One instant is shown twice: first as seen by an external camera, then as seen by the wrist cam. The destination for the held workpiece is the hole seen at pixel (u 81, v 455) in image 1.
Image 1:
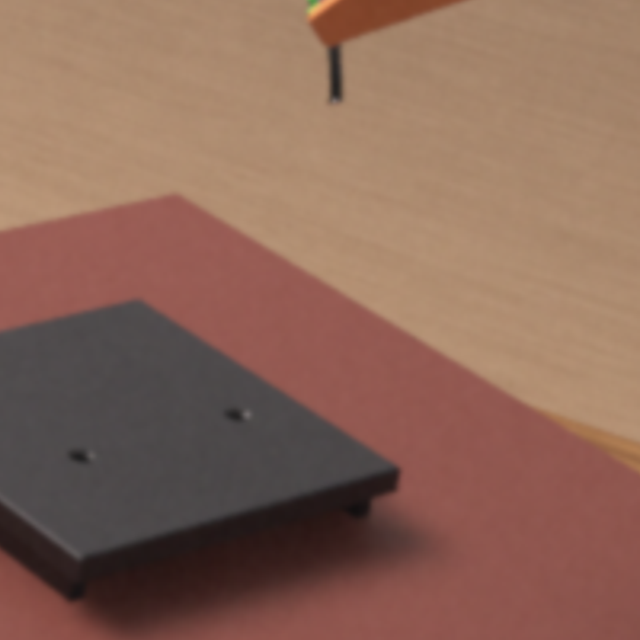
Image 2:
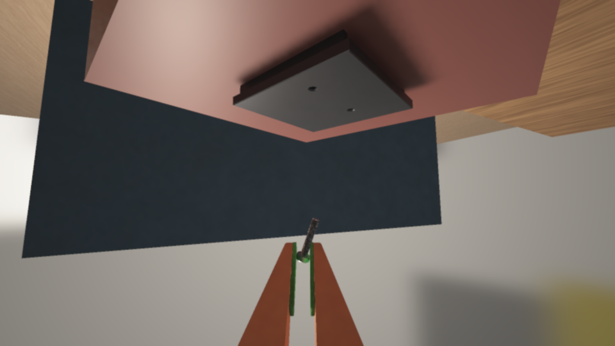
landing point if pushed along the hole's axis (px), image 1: [281, 422]
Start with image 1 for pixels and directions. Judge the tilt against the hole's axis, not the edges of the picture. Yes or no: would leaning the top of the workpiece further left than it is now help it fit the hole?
no
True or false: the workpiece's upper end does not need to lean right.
false
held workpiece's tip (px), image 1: [335, 102]
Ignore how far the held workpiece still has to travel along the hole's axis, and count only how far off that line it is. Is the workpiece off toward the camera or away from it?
away
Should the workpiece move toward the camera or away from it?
toward
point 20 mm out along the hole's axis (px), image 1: [95, 348]
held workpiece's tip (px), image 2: [315, 219]
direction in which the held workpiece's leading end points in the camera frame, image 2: [0.32, -0.95, -0.05]
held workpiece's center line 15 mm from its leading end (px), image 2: [304, 253]
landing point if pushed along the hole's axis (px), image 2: [315, 80]
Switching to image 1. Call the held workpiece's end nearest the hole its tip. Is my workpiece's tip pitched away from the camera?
No.
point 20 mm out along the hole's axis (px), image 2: [351, 144]
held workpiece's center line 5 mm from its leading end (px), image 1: [335, 71]
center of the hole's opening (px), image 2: [350, 110]
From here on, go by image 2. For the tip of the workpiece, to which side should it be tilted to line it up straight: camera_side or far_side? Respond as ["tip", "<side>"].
["tip", "far_side"]
